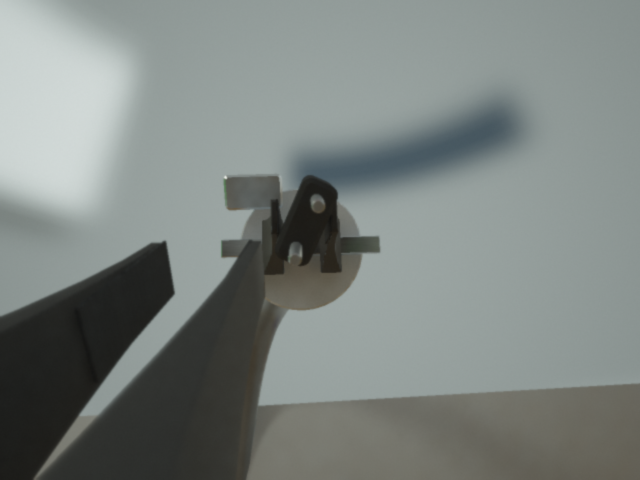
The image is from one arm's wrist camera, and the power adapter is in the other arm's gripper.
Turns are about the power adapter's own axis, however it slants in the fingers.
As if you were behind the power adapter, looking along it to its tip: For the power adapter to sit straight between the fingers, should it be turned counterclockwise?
no
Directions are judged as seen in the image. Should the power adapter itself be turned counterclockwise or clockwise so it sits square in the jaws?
counterclockwise
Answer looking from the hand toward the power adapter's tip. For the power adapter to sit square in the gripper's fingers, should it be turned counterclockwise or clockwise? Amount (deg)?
clockwise, 24°
